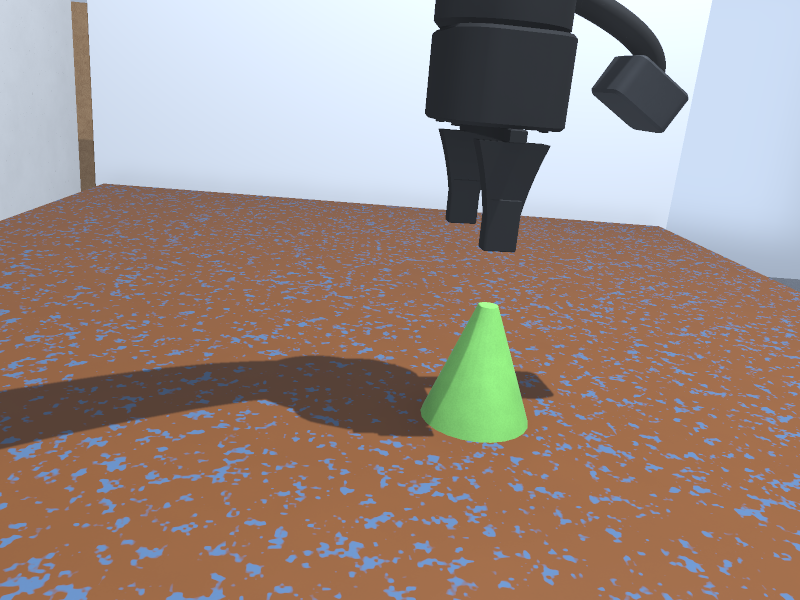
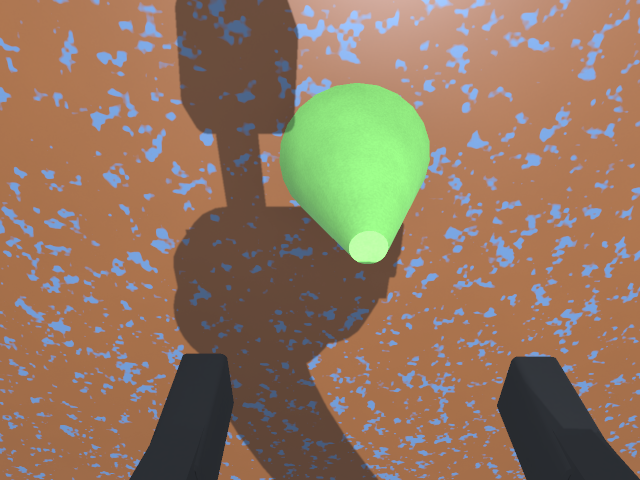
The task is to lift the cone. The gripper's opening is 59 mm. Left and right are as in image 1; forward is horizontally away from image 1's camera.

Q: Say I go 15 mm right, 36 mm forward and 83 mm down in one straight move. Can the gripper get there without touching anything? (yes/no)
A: no
